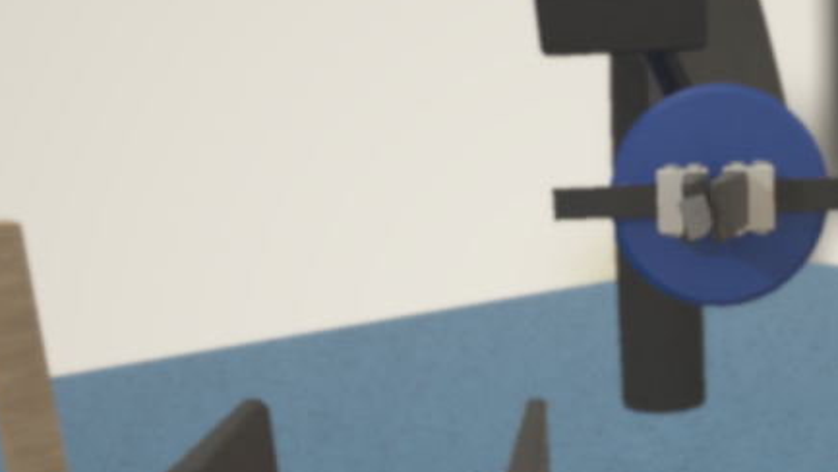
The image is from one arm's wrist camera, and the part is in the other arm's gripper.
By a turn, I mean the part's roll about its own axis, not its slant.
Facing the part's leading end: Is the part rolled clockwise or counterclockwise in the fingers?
Counterclockwise
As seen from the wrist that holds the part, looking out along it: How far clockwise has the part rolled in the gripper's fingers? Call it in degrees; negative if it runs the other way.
17.1
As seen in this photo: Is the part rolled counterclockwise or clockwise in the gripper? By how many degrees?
Counterclockwise, 17.1 deg
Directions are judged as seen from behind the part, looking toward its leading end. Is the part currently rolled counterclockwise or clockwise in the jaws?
Clockwise
